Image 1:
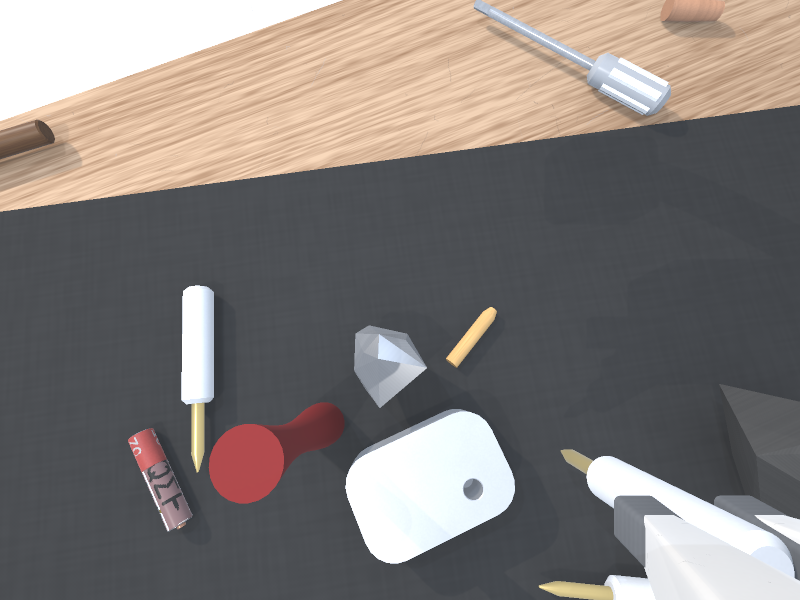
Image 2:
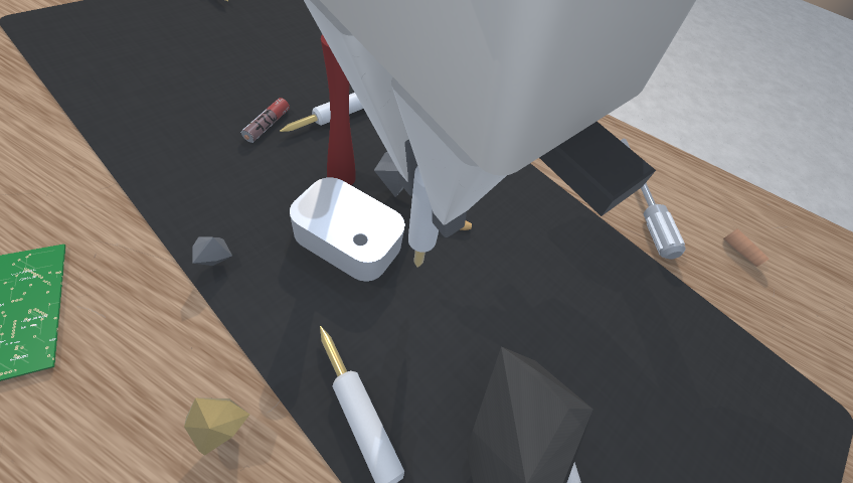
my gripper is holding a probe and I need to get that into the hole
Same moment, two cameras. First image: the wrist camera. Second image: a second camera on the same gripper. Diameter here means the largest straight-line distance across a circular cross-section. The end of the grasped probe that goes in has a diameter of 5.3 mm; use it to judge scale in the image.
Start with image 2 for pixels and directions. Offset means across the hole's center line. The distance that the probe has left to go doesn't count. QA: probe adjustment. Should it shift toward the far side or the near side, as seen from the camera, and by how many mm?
Far side, 16.3 mm
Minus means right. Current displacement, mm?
-34.2 mm
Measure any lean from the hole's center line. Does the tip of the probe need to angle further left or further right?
Further left
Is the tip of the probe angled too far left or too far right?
Too far right
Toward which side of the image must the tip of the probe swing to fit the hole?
Left
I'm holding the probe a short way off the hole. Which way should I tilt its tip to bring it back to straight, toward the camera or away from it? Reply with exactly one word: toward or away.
toward
